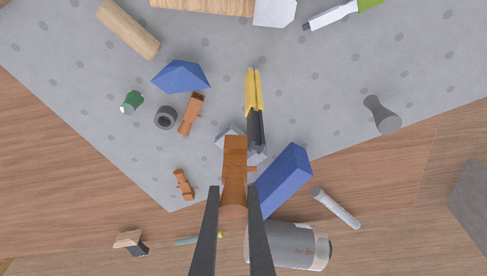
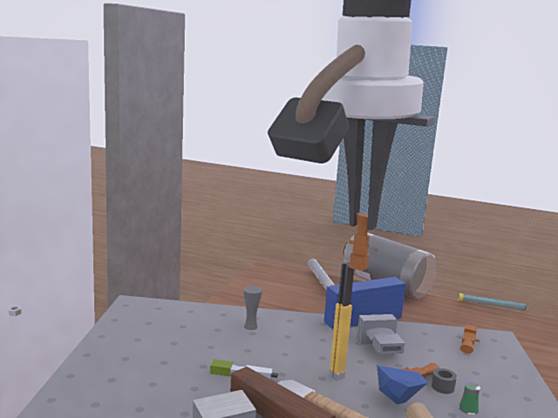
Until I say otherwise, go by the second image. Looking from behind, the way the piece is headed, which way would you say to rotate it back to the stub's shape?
Clockwise.

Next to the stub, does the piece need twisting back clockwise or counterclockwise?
clockwise

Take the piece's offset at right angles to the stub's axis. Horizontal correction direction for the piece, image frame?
left

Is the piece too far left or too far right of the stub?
right

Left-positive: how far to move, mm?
9.9 mm

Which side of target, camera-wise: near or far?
Near.

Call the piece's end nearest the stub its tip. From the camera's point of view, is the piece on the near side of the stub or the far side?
The near side.
